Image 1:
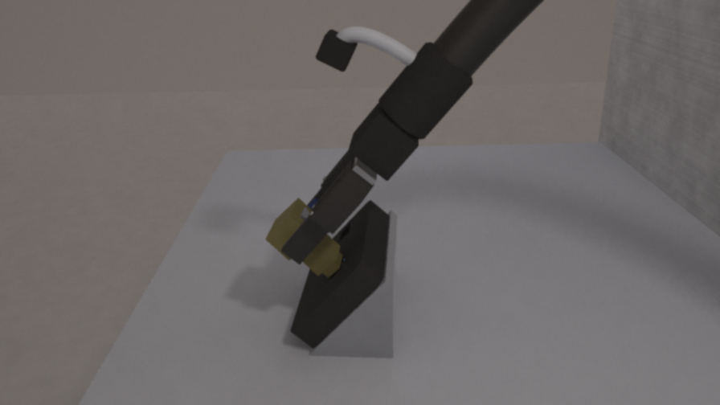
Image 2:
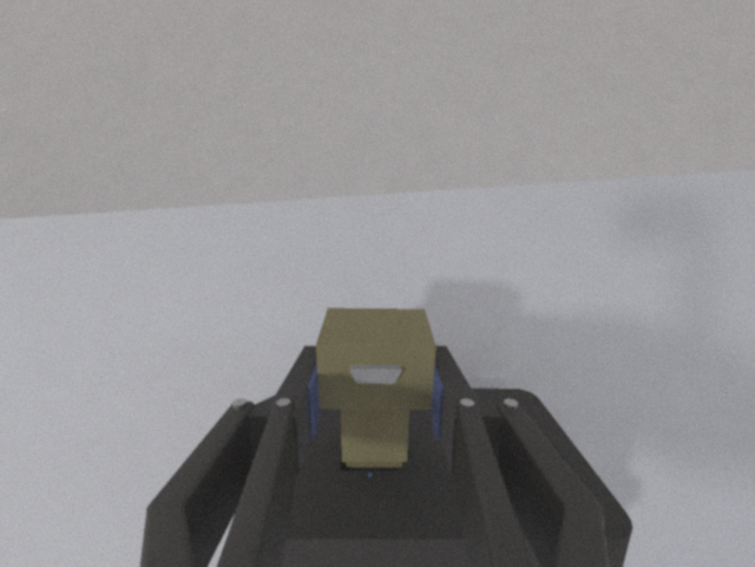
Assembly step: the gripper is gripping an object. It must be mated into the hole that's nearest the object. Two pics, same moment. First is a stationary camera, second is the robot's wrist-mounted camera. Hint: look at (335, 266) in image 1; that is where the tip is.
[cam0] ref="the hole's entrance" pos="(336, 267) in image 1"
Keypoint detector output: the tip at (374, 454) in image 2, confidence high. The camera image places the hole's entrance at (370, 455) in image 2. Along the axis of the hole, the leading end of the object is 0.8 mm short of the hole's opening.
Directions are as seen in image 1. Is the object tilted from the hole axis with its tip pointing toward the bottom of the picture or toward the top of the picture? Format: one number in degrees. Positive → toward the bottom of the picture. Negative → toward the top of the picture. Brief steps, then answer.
Tip at (335, 266)
50 mm back along its center line: (300, 234)
If it were straight, that would be at (298, 237)
The difference has a component of 3.2 px toward the top of the picture
At about 0.98 px/mm, that's 3.2 / 0.98 = 3.3 mm
Its rear end leans asin(3.3 / 50) = 4° that way, so its tip points toward the bottom of the picture
Answer: 4

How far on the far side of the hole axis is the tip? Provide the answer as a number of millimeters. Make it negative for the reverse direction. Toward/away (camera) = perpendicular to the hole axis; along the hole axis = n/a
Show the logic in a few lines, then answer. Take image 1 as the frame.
Image 1: tip at (335, 266), hole at (336, 267)
Image 2: tip at (374, 454), hole at (370, 455)
Let g be the gap along the axis, d the offset away from image 1's camera, and s the offset downward in image 1
s ≈ -0.8 mm
In image 1 it looks 1.2 mm out along the axis: 0.97 g + 0.23 d = 1.2
In image 2 it looks 2.1 mm across the axis (right is positive): 0.9 d - 0.43 s = 2.1
Solving: g = 0.8 mm, d = 2.0 mm
Answer: 2.0

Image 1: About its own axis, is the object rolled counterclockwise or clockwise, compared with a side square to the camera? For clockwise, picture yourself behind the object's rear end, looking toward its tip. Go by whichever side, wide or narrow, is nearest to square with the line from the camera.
clockwise
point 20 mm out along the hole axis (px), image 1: (321, 256)
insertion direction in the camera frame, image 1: [0.76, 0.62, 0.20]
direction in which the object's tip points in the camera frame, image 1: [0.71, 0.67, 0.21]
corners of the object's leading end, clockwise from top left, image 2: (350, 442), (398, 442), (400, 467), (347, 466)
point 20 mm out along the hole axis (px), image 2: (370, 423)
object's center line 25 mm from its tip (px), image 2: (374, 415)
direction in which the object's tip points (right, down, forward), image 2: [-0.01, 0.94, 0.33]
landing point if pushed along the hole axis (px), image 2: (374, 455)
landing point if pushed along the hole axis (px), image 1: (336, 267)

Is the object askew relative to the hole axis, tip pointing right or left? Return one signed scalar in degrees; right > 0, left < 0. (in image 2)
0

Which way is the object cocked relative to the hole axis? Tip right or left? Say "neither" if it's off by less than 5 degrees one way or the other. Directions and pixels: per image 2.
neither
